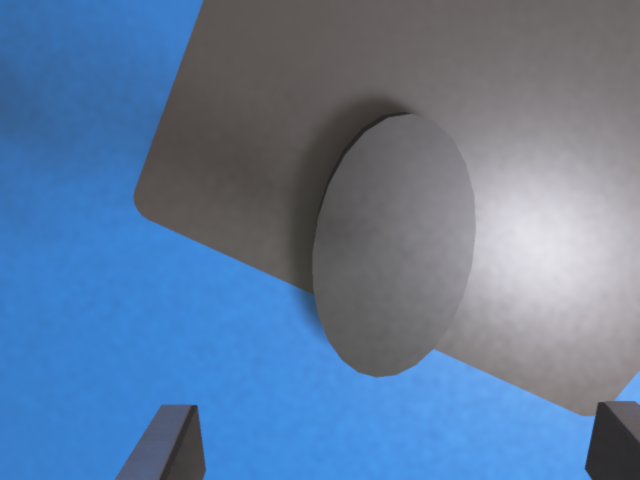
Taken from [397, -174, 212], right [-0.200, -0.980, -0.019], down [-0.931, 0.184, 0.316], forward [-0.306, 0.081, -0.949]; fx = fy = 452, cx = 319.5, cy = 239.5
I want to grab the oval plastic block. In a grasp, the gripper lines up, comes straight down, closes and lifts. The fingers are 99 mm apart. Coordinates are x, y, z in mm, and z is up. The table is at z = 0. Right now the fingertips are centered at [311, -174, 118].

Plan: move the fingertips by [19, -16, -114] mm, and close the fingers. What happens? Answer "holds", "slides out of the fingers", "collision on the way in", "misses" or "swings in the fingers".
holds

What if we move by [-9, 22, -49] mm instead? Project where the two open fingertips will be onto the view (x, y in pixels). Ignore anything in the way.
[186, 369] and [454, 366]
